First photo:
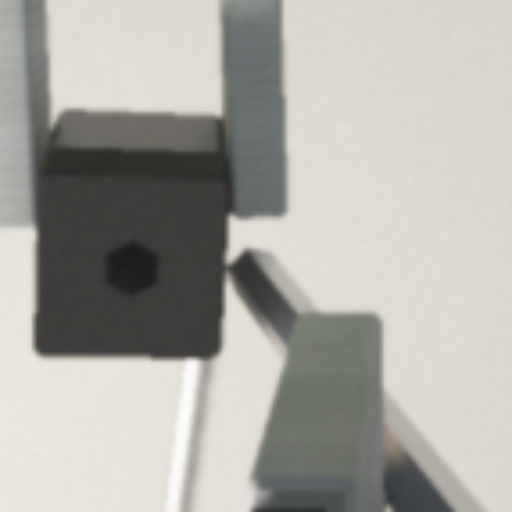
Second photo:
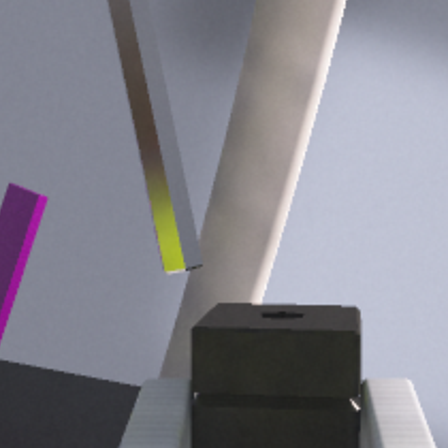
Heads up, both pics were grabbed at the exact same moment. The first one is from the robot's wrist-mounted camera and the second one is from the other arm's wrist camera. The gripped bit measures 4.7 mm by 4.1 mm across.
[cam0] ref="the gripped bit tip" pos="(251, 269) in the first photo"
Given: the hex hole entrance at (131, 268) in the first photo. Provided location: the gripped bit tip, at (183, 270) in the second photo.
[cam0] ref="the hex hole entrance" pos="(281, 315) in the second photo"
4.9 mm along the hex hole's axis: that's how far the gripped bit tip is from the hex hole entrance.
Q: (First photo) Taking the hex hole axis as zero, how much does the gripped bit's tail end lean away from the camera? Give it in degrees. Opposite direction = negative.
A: 0
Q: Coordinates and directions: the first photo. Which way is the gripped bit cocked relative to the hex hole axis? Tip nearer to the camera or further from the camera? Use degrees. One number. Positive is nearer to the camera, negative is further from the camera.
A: 0
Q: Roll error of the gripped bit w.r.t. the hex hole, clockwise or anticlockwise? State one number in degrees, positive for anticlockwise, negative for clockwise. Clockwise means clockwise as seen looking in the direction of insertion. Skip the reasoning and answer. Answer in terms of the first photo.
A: 17
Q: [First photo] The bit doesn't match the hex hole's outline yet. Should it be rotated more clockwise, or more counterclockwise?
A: It should be rotated more clockwise.
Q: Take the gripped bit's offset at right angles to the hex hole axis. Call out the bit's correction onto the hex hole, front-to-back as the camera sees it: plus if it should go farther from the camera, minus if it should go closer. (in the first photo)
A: +1 mm
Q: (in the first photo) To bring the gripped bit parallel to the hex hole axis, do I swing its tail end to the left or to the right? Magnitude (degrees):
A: 12° left
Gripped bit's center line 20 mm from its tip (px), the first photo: (315, 353)
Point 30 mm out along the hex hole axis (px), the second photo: (285, 34)
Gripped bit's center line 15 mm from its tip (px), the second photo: (154, 131)
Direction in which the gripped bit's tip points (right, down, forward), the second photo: [0.19, 0.98, 0.09]
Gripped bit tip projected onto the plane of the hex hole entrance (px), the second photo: (183, 315)
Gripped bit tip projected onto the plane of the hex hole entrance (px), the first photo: (248, 251)
